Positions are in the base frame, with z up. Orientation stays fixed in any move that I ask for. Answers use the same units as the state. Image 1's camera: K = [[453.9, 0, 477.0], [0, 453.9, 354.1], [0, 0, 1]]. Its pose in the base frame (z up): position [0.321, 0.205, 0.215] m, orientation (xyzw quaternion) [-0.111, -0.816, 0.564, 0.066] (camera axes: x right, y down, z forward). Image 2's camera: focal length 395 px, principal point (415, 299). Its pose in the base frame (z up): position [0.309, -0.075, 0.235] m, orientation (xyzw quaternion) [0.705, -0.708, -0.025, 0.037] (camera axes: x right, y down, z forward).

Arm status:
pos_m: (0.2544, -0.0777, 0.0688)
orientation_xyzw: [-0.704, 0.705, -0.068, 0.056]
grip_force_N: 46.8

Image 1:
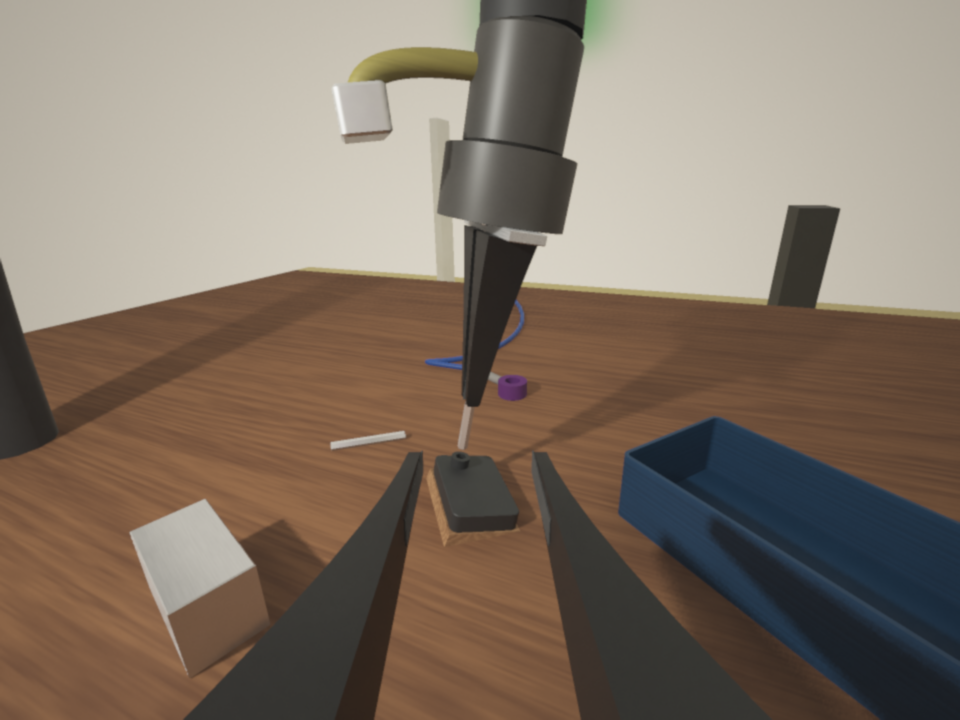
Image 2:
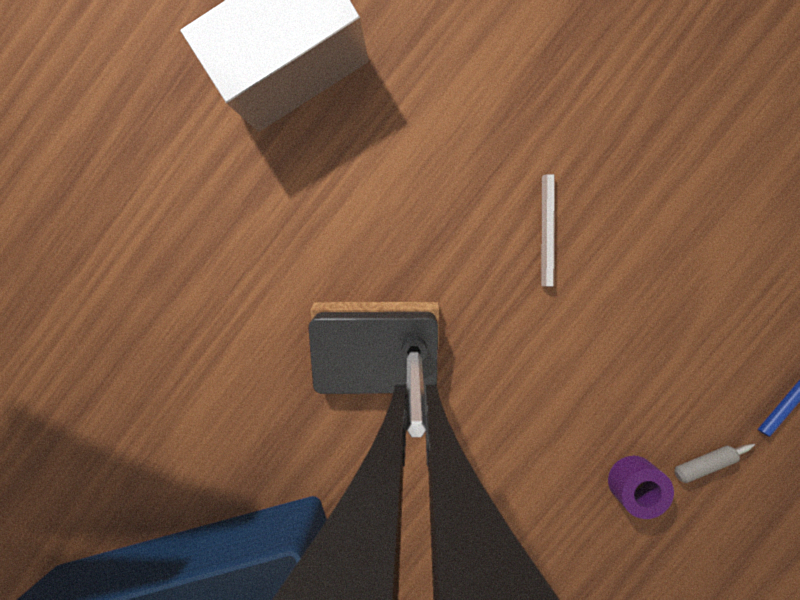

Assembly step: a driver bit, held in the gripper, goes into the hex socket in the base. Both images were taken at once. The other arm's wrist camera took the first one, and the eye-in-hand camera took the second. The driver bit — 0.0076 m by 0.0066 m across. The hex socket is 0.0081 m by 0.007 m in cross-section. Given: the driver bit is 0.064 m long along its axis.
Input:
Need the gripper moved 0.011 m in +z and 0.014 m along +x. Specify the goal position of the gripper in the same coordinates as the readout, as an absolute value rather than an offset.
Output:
(0.2684, -0.0777, 0.0798)
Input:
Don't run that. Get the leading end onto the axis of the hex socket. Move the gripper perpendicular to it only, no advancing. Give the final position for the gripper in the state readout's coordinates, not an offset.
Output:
(0.2544, -0.0778, 0.0688)
